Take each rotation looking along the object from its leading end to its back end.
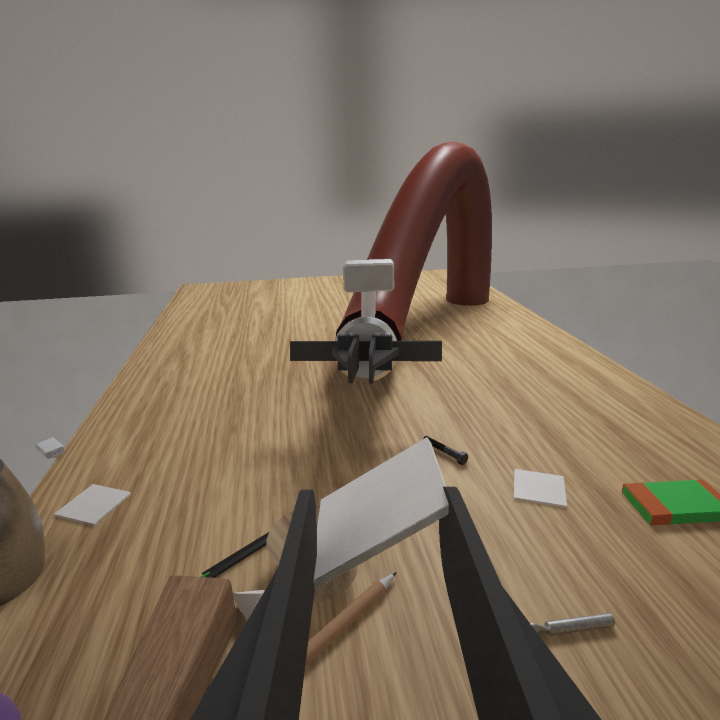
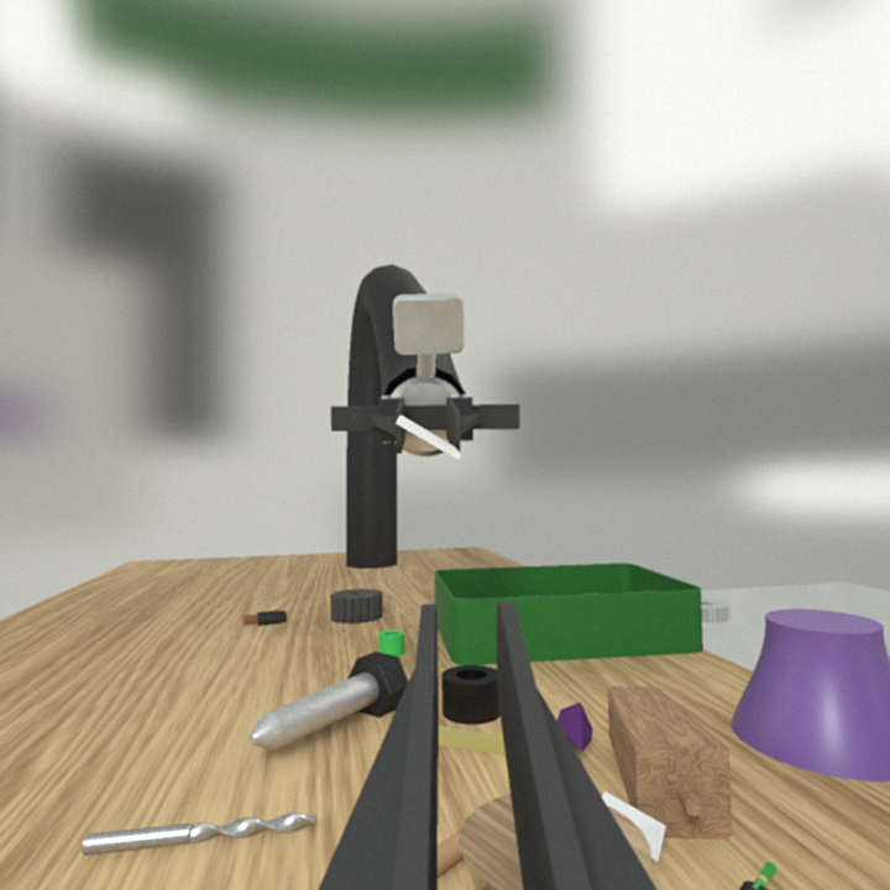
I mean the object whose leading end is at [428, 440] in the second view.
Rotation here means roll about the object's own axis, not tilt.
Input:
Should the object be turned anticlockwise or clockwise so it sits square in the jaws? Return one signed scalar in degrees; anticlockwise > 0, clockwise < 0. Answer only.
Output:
31
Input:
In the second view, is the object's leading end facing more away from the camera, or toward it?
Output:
toward
